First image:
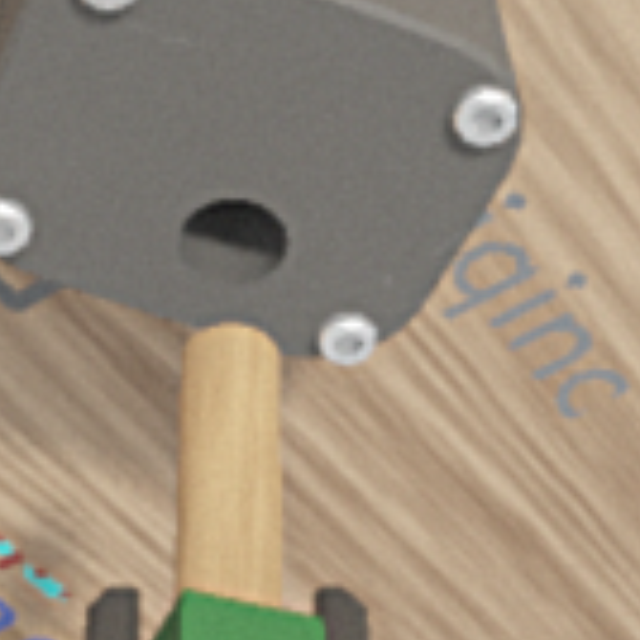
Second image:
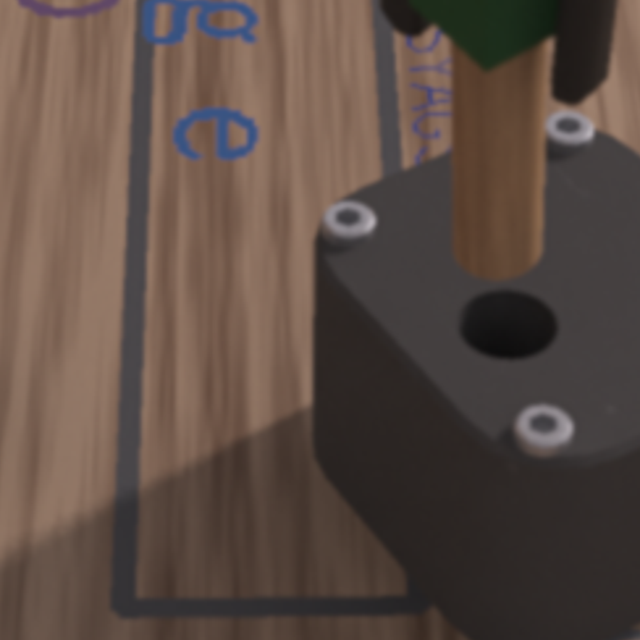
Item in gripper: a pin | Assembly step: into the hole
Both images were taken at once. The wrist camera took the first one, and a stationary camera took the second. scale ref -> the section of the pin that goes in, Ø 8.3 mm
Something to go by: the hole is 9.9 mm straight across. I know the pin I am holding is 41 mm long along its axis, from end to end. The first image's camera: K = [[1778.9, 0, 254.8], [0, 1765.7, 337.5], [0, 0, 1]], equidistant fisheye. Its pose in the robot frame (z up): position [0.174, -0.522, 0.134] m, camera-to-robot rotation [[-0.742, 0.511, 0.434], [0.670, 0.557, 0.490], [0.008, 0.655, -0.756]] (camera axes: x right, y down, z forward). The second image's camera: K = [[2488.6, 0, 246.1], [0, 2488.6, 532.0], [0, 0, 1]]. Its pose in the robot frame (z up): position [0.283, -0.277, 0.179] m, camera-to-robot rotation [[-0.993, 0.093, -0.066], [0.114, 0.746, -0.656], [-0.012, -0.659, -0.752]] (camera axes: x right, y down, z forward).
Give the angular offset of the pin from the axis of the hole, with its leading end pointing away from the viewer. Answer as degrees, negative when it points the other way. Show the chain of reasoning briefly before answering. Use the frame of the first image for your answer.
If it were straight, the pin would be seen about 42° from end-on
It's seen about 47° from end-on
Its tail end leans 47 - 42 = 5° away from the viewer, so its leading end points toward the viewer
Answer: -5
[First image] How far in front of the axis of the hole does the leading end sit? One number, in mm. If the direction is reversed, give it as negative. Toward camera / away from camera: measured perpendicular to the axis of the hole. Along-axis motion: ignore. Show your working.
The first image: leading end at (230, 358), hole at (232, 242)
The second image: leading end at (497, 247), hole at (507, 324)
Let g be the gap along the axis, d the offset away from the first image's camera, and s the offset to the right in the first image
s ≈ -0.2 mm
In the first image it looks 9.9 mm out along the axis: 0.61 g + 0.79 d = 9.9
In the second image it looks 7.1 mm out along the axis: 0.72 g - 0.61 d - 0.33 s = 7.1
Solving: g = 12.3 mm, d = 3.0 mm
Answer: -3.0
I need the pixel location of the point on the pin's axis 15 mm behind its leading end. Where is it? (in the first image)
(228, 495)
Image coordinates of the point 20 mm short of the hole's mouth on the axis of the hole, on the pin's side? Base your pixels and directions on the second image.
(522, 167)
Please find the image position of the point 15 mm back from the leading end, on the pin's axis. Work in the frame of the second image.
(498, 131)
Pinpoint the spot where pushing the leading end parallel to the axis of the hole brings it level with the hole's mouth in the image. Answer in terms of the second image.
(489, 341)
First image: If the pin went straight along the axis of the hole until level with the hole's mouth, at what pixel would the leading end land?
(230, 269)
